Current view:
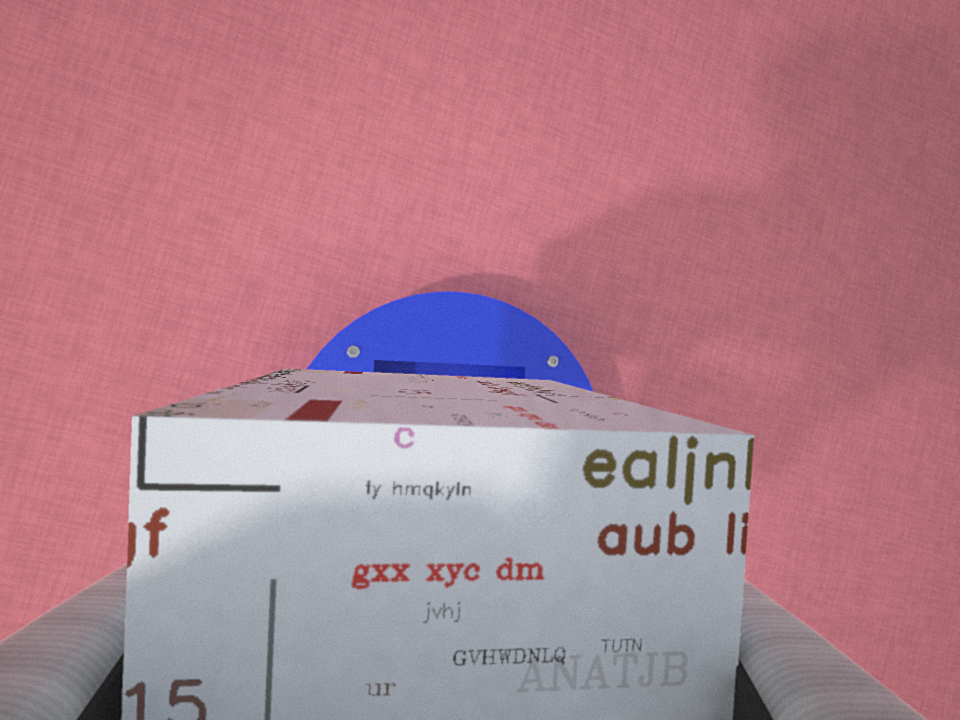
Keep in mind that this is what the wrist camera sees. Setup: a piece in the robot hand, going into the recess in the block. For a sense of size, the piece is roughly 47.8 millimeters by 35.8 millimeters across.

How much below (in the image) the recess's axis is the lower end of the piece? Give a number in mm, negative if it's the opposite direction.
-1.1

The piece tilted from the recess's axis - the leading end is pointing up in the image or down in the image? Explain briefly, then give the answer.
Leading end at (417, 472)
50 mm back along its center line: (443, 592)
If it were straight, that would be at (481, 570)
The difference has a component of 19.0 px down in the image
At about 10.27 px/mm, that's 19.0 / 10.27 = 1.9 mm
Its rear end leans asin(1.9 / 50) = 2° that way, so its leading end points up in the image
Answer: up

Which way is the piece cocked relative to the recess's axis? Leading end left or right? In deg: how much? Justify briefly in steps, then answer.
Leading end at (417, 472)
50 mm back along its center line: (443, 592)
If it were straight, that would be at (481, 570)
The difference has a component of 37.3 px left
At about 10.12 px/mm, that's 37.3 / 10.12 = 3.7 mm
Its rear end leans asin(3.7 / 50) = 4° that way, so its leading end points right
Answer: 4 degrees right

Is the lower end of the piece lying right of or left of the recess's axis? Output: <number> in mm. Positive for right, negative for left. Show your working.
Leading end at (417, 472), recess at (449, 422)
Gap along the axis ≈ 89.0 mm
Pushed straight in, it lands at (384, 421)
Its miss has a component of 64.6 px left
Scale that way ≈ 2.97 px/mm
Offset = 64.6 / 2.97 = 21.8 mm
Answer: -21.8
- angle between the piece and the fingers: 18 degrees
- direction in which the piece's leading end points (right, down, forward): [-0.16, -0.04, 0.99]
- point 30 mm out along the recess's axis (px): (467, 433)
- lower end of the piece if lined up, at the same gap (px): (531, 473)
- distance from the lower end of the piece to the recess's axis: 21.7 mm
